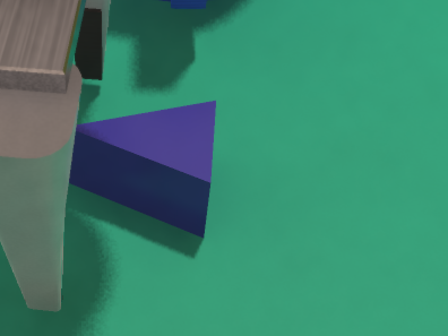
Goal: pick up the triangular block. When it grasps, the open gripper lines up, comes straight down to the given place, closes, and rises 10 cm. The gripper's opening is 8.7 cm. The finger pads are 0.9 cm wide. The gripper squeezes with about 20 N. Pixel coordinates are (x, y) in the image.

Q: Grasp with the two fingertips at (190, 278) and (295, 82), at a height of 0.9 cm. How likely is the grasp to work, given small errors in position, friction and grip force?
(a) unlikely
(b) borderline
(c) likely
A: b
